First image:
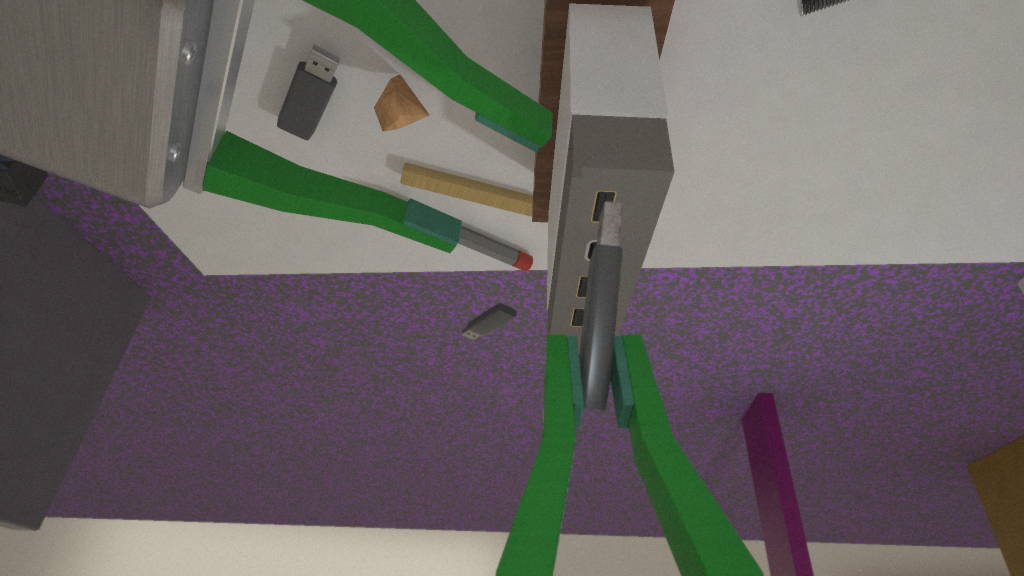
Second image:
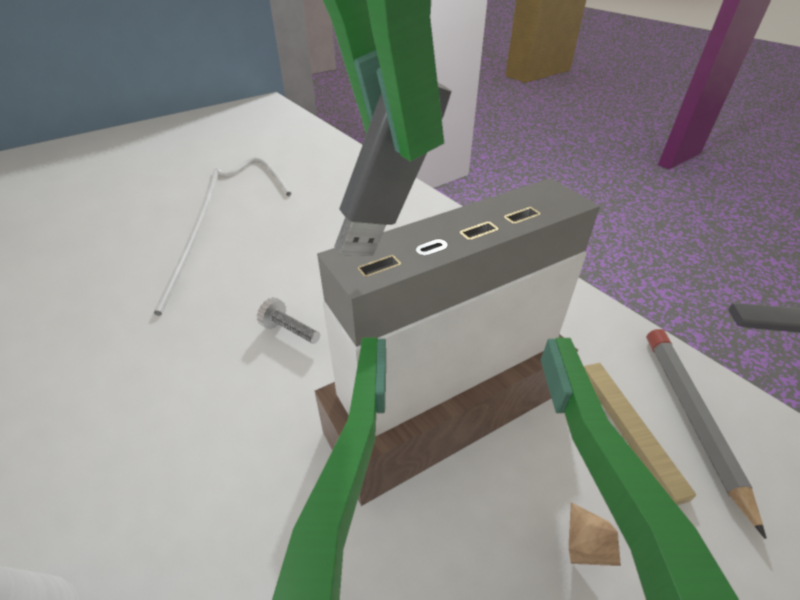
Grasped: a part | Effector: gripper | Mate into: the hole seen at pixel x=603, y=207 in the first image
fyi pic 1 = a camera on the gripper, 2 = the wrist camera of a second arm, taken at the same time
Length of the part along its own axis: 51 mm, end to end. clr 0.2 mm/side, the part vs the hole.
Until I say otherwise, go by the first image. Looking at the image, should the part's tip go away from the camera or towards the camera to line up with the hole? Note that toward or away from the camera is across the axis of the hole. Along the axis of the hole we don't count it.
away
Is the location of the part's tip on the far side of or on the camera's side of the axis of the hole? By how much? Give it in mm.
8.1 mm to the camera's side
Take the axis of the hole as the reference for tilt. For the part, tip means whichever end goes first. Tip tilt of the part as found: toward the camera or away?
As found, the tip is tilted 22° toward the camera.
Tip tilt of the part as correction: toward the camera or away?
As correction, the tip should be tilted 22° away from the camera.
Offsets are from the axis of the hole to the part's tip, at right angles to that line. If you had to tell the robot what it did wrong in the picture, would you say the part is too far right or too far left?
I'd say it's too far right.
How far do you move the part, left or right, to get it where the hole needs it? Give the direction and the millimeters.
2.0 mm left
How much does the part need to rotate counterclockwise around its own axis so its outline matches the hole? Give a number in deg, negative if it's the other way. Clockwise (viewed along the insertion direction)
-1
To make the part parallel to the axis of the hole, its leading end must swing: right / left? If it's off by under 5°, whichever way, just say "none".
left
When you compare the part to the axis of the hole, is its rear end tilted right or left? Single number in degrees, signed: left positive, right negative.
9
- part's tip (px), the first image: [610, 209]
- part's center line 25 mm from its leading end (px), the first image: [600, 303]
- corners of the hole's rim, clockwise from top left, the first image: [597, 191], [615, 192], [608, 222], [591, 221]
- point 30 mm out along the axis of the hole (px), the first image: [608, 296]
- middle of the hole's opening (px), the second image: [379, 265]
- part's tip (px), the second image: [353, 251]
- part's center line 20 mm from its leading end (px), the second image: [377, 192]
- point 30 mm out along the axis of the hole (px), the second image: [375, 179]
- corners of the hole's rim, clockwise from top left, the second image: [358, 267], [392, 255], [399, 263], [365, 276]
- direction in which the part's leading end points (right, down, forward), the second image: [-0.39, 0.77, 0.51]
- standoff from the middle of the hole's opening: 8.3 mm
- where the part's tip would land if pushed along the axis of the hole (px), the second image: [355, 273]
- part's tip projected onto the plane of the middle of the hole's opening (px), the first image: [609, 186]
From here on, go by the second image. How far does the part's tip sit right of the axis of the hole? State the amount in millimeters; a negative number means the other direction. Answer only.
-7.7
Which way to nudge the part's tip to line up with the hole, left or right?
right
